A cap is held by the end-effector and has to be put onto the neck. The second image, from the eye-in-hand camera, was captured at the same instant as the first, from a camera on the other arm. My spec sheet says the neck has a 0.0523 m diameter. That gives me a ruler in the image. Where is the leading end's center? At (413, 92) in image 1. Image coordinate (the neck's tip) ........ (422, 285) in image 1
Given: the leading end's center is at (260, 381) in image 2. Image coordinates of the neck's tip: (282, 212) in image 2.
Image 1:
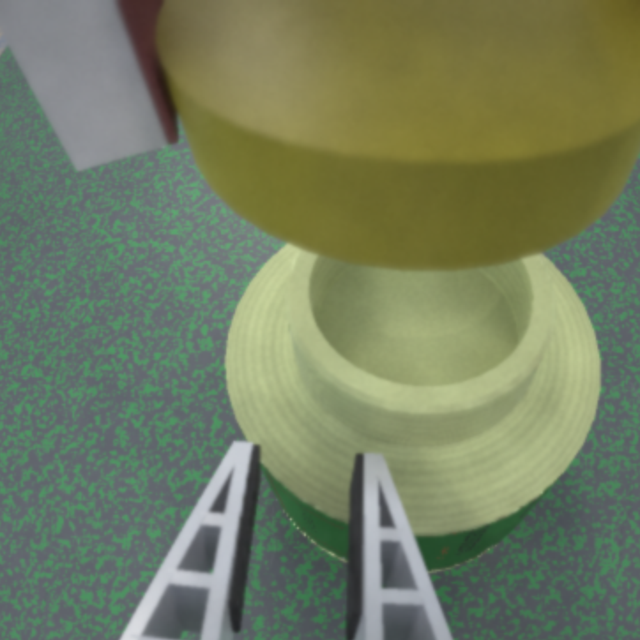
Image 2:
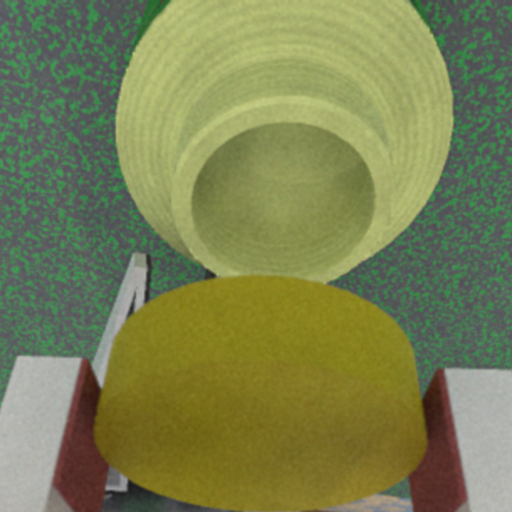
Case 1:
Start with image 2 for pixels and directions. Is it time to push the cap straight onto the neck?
Not yet. Swing the cap's rear end 3.0° to the near side, pivoting on its leading end. Shift the cap 5 mm right and 3 mm to the near side. Then push it straight on.
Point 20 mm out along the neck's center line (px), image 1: (429, 214)
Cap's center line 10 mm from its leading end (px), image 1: (416, 28)
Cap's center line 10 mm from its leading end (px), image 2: (259, 427)
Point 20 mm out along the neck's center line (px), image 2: (283, 271)
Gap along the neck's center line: 47 mm
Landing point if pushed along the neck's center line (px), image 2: (262, 223)
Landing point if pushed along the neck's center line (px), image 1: (402, 302)
